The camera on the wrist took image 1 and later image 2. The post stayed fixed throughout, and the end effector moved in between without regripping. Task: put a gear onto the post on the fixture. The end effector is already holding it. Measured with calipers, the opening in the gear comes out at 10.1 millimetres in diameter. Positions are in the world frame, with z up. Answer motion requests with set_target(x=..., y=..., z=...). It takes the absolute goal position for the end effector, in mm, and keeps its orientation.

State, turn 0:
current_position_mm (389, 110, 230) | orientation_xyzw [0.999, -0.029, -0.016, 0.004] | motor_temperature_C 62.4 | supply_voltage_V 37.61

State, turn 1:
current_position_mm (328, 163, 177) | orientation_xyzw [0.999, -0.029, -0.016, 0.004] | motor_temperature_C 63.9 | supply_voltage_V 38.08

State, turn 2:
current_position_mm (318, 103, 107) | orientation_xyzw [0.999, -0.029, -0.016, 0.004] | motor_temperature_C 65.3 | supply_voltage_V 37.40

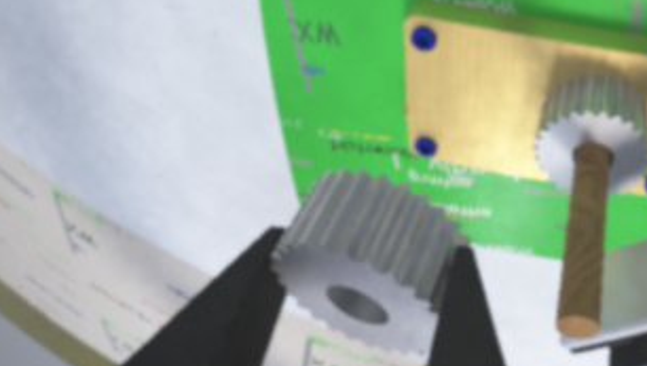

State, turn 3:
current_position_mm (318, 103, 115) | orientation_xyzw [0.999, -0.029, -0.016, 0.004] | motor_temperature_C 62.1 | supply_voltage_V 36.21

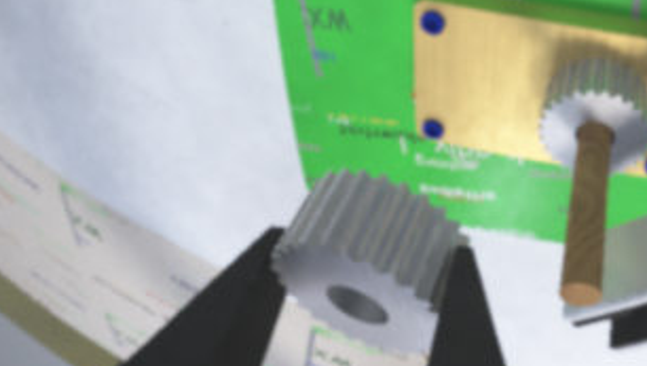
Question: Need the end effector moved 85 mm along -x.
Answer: set_target(x=233, y=103, z=115)
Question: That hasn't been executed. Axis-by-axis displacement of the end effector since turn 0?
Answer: (-71, -7, -115)
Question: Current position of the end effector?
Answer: (318, 103, 115)
